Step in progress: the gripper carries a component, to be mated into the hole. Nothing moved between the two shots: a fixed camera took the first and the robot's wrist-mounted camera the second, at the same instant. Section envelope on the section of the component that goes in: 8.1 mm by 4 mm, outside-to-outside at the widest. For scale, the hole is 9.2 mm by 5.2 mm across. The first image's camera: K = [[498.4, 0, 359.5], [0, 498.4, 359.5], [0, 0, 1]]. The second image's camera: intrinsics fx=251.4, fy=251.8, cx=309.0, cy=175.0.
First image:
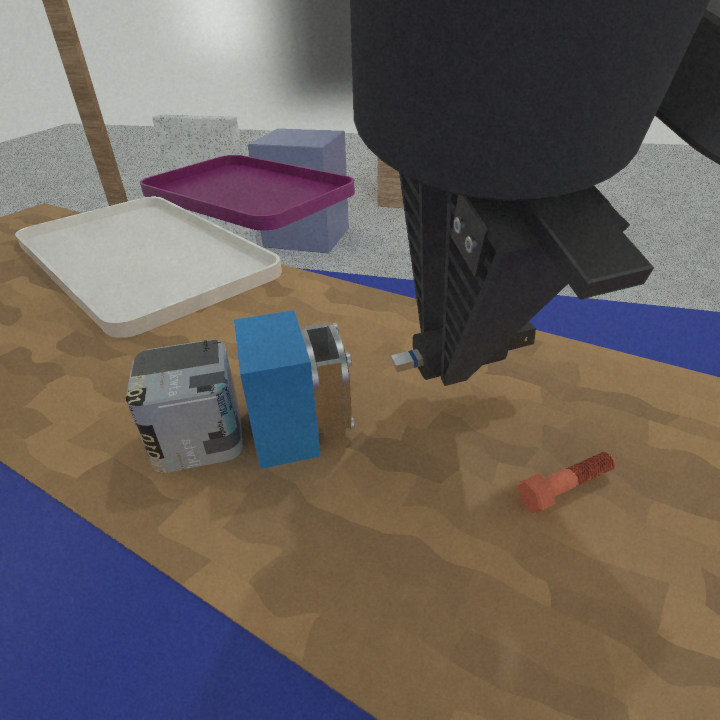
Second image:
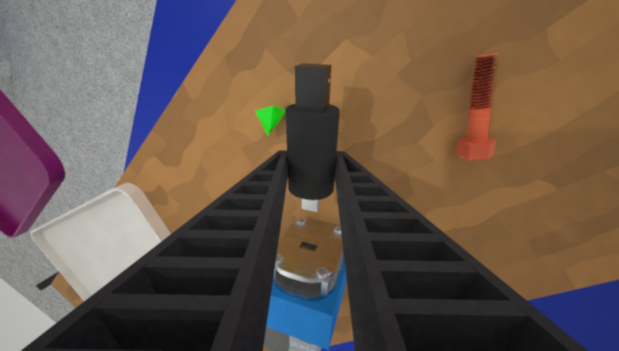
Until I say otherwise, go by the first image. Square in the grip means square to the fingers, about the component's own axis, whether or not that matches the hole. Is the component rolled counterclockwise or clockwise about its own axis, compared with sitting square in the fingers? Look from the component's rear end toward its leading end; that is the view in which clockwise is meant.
Clockwise
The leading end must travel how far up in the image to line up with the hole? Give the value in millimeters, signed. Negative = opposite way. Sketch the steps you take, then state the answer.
Leading end at (393, 363), hole at (341, 373)
Gap along the axis ≈ 24.8 mm
Pushed straight in, it lands at (341, 373)
Its miss has a component of 0.4 px down in the image
Scale that way ≈ 2.23 px/mm
Offset = 0.4 / 2.23 = 0.2 mm
=> 0.2
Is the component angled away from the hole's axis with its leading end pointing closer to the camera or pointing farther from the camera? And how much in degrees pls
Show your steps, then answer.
Leading end at (393, 363)
50 mm back along its center line: (495, 338)
If it were straight, that would be at (493, 345)
The difference has a component of 3.2 px closer to the camera
At about 0.97 px/mm, that's 3.2 / 0.97 = 3.3 mm
Its rear end leans asin(3.3 / 50) = 4° that way, so its leading end points farther from the camera
=> 4 degrees farther
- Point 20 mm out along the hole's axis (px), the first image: (383, 365)
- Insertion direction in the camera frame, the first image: [-0.97, 0.17, -0.19]
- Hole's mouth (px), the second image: (308, 246)
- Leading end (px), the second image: (310, 208)
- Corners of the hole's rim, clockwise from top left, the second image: (302, 241), (317, 245), (314, 251), (299, 247)
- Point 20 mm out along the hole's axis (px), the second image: (309, 215)
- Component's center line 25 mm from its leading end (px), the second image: (311, 164)
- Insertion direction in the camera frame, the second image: [-0.04, 0.90, 0.43]
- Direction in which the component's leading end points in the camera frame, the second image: [-0.01, 0.86, 0.51]
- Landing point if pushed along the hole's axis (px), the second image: (308, 246)
